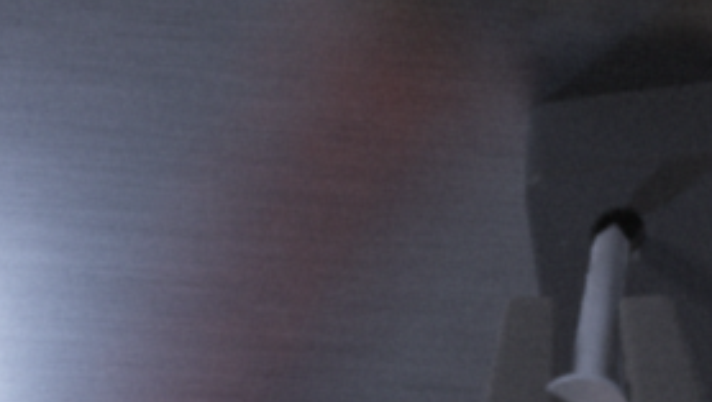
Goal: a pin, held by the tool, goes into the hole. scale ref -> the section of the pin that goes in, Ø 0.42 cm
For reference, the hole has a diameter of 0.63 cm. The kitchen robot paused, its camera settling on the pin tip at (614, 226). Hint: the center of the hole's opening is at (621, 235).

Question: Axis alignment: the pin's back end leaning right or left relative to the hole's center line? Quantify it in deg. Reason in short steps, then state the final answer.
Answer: Leading end at (614, 226)
30 mm back along its center line: (596, 338)
If it were straight, that would be at (628, 337)
The difference has a component of 31.5 px left
At about 9.58 px/mm, that's 31.5 / 9.58 = 3.3 mm
Its back end leans asin(3.3 / 30) = 6° that way, so its leading end points right
Answer: left, 6 degrees

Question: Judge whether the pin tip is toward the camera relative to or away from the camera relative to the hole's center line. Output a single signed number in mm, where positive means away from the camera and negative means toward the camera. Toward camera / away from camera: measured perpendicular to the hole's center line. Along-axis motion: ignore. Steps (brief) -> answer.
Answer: Leading end at (614, 226), hole at (621, 235)
Gap along the axis ≈ 0.2 mm
Pushed straight in, it lands at (614, 225)
Its miss has a component of 10.1 px toward the camera
Scale that way ≈ 7.37 px/mm
Offset = 10.1 / 7.37 = 1.4 mm
Answer: -1.4

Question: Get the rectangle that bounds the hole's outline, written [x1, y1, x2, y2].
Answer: [596, 211, 647, 258]

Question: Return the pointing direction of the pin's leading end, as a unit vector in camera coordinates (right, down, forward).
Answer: [0.12, -0.48, 0.87]

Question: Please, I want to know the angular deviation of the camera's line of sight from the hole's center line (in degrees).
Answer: 23 degrees
